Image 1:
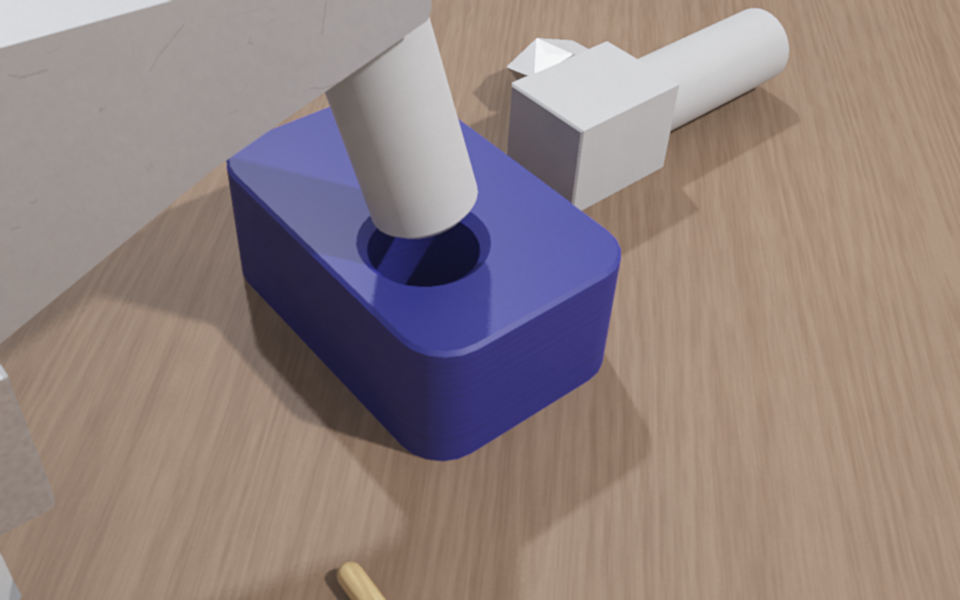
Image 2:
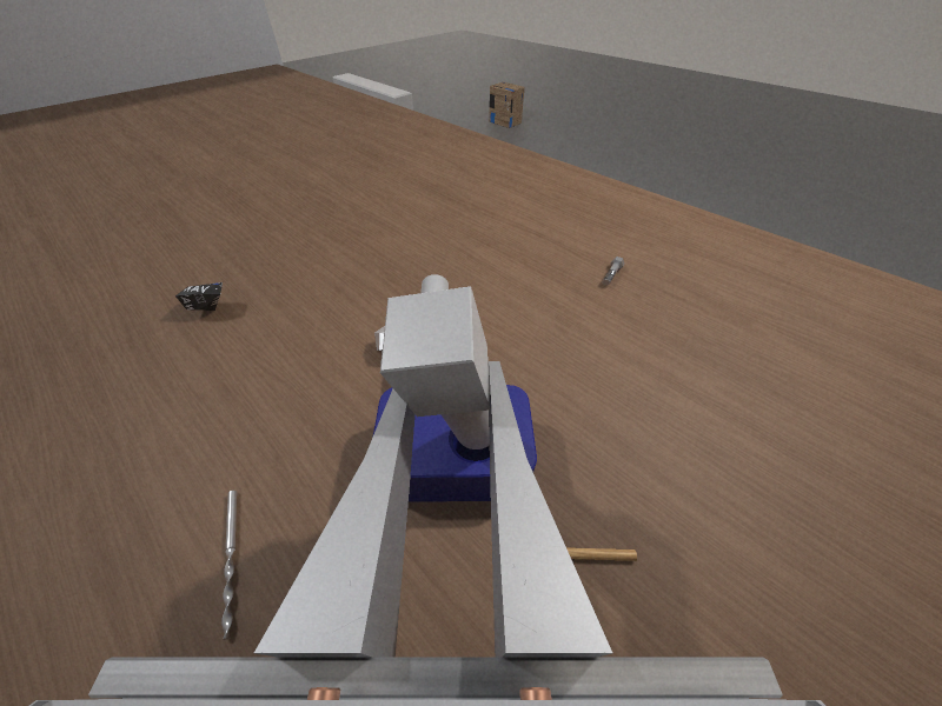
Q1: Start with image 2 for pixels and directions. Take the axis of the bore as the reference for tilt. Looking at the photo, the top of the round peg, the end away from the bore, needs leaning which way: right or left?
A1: right
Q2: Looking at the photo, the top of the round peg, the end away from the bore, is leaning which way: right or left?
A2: left
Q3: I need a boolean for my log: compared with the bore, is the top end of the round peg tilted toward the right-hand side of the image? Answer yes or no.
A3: no
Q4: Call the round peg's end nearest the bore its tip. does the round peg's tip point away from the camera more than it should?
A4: yes
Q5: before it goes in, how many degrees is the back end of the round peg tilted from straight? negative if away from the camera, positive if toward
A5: +11°
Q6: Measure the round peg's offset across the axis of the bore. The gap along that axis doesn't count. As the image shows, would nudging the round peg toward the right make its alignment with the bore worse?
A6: Yes
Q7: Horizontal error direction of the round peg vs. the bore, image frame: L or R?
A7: R
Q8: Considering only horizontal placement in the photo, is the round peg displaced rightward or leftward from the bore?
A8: It's displaced rightward.
